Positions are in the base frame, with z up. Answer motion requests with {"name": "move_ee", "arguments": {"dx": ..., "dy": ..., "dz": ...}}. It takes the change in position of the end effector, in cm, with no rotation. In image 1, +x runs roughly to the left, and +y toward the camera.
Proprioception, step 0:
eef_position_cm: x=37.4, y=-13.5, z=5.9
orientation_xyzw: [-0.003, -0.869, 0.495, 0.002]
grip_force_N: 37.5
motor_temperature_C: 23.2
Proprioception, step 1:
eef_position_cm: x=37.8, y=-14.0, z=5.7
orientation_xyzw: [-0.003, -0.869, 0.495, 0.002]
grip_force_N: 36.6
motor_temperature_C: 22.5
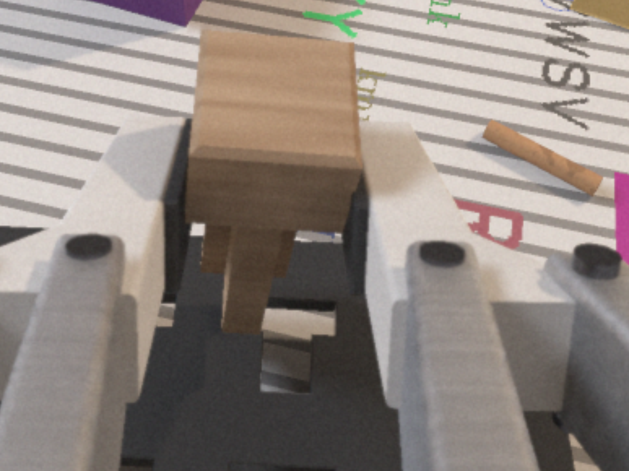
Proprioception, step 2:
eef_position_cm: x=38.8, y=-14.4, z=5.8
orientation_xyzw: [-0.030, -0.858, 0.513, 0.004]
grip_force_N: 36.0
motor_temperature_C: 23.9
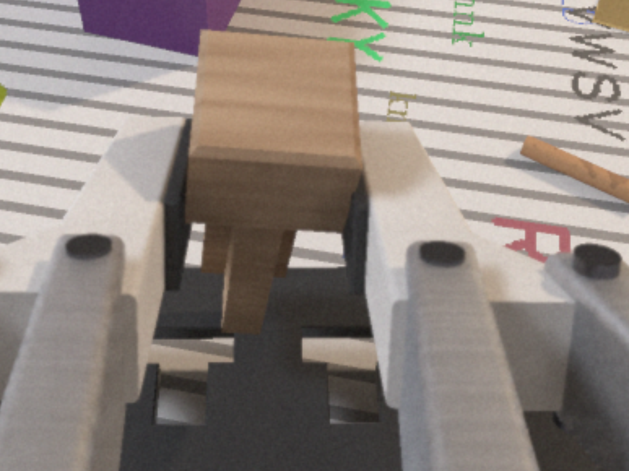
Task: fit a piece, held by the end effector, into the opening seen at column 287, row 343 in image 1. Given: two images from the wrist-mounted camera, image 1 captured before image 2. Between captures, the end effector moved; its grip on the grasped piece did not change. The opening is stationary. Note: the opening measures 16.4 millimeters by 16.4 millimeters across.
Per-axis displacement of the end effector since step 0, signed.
x=1.4, y=-0.9, z=-0.1
